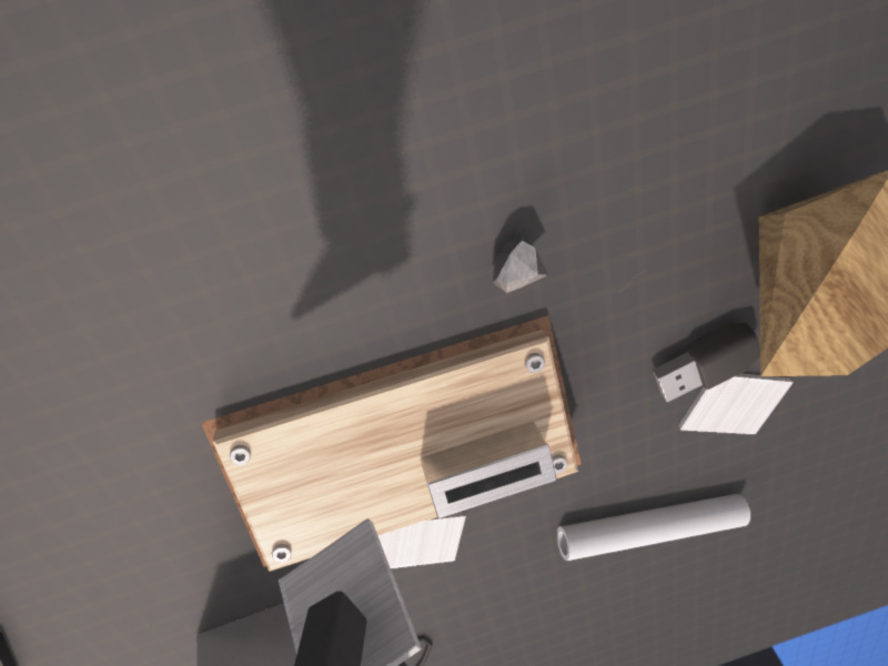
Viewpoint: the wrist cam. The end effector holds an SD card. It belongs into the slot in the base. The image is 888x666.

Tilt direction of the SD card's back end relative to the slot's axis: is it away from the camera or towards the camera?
away

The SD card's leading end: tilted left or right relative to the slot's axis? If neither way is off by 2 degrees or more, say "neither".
left

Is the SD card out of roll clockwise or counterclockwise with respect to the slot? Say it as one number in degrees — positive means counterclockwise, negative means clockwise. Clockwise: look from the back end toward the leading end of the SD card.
20

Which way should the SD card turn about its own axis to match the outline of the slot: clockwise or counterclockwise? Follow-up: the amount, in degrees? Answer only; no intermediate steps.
clockwise, 20 degrees

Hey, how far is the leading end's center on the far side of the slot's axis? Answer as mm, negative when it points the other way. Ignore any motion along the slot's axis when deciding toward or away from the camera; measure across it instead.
-13.5

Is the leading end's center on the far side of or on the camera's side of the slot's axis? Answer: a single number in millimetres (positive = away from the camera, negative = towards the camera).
-13.5
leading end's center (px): (325, 550)
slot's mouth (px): (493, 482)
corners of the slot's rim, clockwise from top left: (444, 491), (538, 461), (541, 473), (448, 504)
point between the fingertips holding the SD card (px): (361, 641)
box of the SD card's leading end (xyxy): [278, 517, 372, 583]
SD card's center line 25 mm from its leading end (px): (356, 650)
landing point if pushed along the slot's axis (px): (321, 481)
